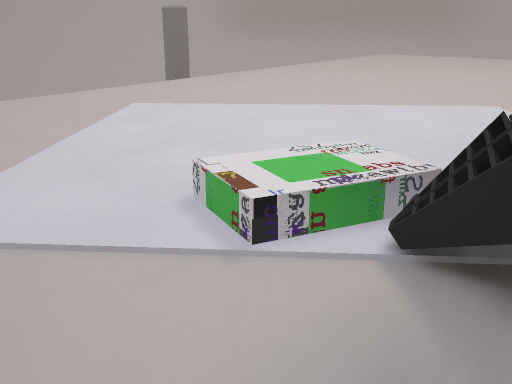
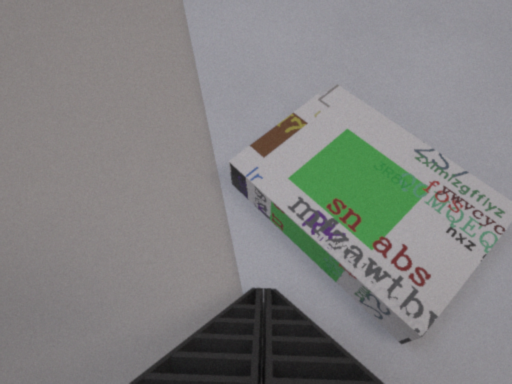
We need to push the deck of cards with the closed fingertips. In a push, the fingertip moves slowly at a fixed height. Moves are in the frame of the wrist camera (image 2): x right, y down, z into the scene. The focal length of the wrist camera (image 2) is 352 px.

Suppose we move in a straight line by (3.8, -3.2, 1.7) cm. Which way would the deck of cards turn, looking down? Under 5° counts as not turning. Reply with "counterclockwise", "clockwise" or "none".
none
